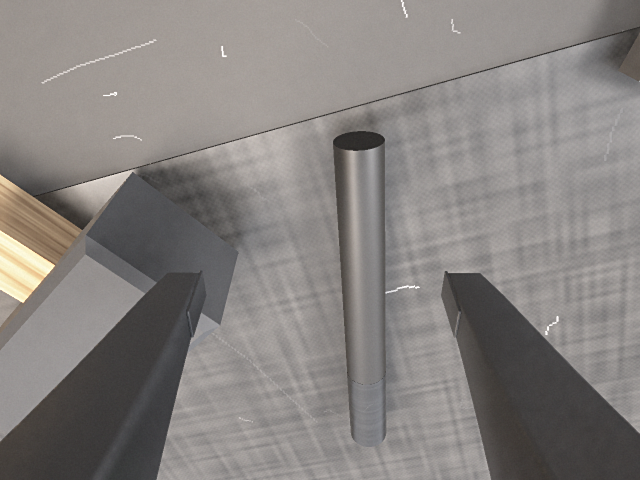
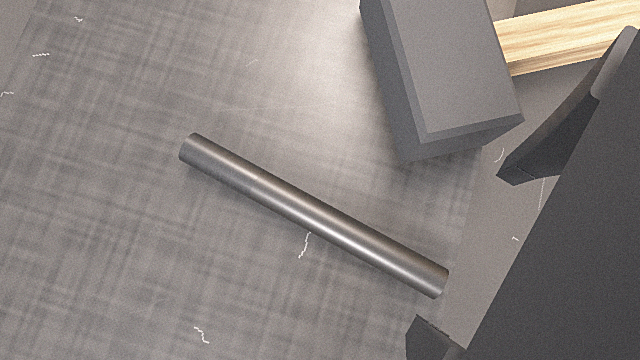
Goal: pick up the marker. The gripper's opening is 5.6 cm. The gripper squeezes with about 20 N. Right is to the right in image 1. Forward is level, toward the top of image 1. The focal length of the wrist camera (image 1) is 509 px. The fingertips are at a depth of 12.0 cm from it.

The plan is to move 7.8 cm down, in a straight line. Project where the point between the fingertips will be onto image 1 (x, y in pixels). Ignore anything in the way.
(323, 152)

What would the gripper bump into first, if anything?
The table

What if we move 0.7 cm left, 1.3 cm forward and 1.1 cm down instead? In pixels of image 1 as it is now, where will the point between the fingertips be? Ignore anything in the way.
(292, 209)

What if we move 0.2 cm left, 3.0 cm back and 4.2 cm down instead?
(317, 278)

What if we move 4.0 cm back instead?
(322, 398)

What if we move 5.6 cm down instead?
(323, 178)
